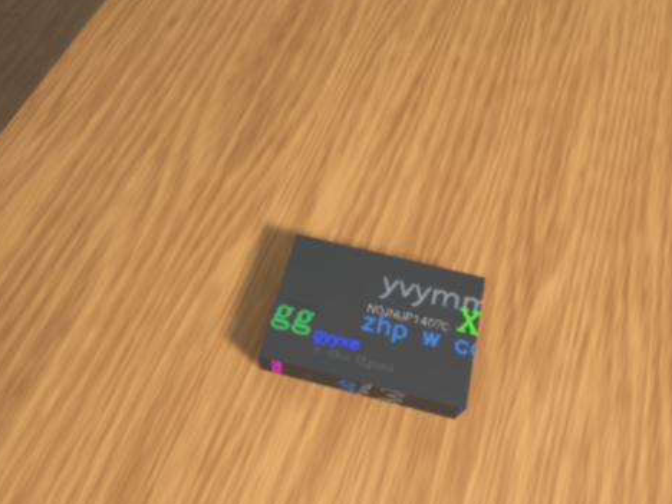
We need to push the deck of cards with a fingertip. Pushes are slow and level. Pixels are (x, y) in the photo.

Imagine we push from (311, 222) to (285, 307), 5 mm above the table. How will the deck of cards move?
It slides, and turns counterclockwise by about 40° (seen from above).
